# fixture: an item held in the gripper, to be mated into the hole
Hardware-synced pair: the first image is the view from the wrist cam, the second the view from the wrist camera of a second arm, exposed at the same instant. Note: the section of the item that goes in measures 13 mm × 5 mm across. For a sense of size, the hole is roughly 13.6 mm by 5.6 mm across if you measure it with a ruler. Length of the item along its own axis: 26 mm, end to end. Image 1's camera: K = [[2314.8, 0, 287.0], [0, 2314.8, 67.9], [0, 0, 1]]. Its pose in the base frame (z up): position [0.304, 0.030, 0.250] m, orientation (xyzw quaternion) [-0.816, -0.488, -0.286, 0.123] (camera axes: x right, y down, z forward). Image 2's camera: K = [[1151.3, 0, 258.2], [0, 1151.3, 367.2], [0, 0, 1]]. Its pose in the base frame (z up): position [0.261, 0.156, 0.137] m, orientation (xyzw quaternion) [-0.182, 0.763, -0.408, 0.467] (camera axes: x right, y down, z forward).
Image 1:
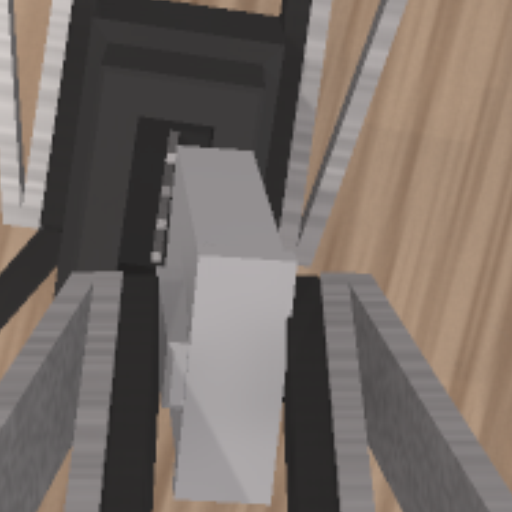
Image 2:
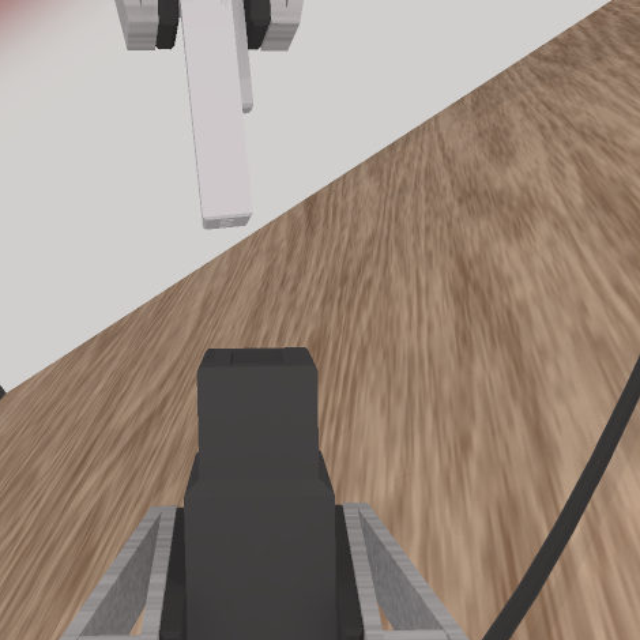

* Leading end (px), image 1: [205, 240]
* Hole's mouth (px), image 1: [163, 212]
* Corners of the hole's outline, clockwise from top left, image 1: [138, 116], [214, 127], [188, 307], [112, 296]
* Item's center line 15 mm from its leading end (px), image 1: [221, 317]
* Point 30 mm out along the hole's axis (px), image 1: [150, 324]
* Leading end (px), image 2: [226, 223]
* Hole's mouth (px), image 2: [256, 356]
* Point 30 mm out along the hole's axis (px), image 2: [252, 73]
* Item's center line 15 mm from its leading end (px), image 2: [212, 79]
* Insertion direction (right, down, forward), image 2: [0.02, 0.99, 0.11]
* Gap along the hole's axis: 14.3 mm
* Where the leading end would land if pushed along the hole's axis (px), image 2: [229, 358]
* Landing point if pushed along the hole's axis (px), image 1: [206, 194]
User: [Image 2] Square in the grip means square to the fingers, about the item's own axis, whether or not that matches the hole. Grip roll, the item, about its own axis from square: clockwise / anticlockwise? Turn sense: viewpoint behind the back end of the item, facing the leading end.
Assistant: Clockwise
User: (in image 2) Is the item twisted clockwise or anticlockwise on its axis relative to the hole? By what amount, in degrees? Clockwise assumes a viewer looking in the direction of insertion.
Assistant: 3° anticlockwise
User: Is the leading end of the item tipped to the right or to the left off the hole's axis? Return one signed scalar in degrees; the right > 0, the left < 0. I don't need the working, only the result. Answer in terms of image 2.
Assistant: 5
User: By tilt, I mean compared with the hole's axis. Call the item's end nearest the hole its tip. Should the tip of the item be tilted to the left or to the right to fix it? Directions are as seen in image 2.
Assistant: The tip should be tilted to the left.
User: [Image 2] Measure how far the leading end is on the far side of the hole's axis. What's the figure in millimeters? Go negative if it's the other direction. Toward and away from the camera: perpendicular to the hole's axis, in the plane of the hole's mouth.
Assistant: -1.7
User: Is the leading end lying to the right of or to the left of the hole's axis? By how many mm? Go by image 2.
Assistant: 3.0 mm left
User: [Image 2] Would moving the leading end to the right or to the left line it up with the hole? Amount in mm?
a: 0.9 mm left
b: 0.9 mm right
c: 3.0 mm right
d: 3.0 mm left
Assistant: c
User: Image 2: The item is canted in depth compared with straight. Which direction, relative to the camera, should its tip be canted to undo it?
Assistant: Away from the camera
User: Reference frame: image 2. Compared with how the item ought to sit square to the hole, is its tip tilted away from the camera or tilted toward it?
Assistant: Toward it
